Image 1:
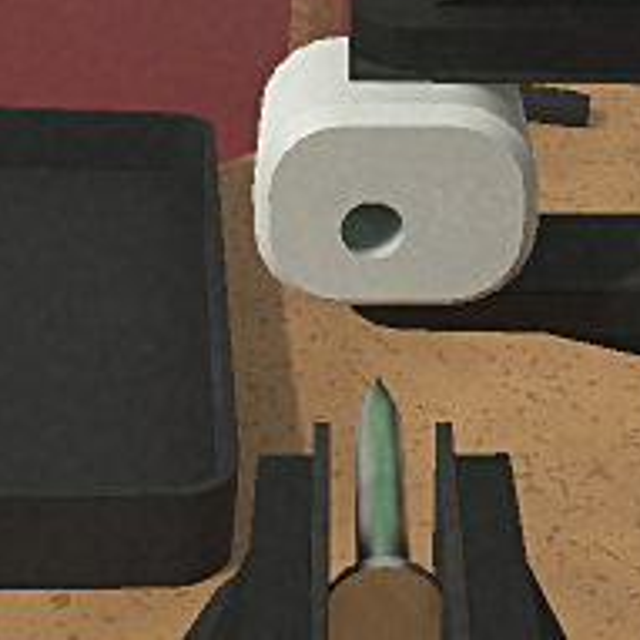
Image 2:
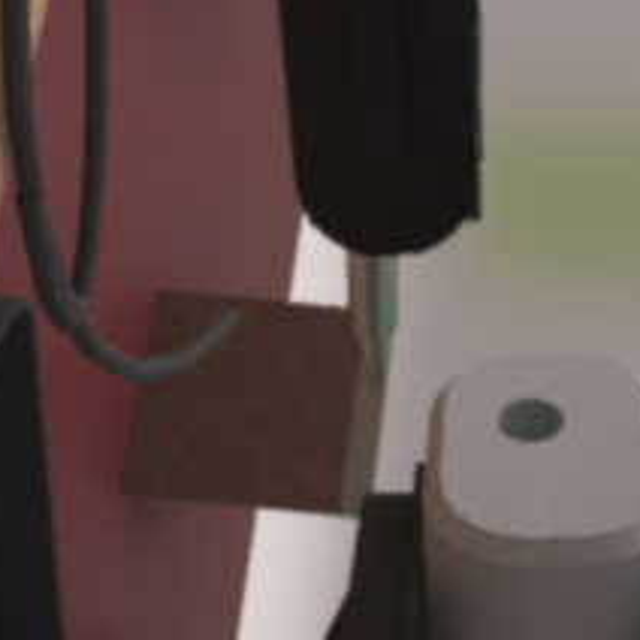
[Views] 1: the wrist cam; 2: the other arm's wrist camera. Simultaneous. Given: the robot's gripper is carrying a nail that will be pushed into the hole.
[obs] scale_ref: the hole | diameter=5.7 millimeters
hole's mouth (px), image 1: (372, 230)
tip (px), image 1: (377, 379)
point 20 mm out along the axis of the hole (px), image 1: (376, 363)
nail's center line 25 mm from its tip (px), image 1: (383, 581)
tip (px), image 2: (376, 383)
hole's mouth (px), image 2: (530, 419)
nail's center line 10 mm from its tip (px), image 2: (372, 276)
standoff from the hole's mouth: 4.1 mm
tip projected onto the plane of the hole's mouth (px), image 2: (378, 425)
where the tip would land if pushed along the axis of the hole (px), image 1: (376, 352)
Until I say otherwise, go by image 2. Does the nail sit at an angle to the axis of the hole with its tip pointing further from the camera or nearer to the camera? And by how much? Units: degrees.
0°
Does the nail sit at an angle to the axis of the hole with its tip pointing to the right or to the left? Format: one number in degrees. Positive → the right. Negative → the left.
0
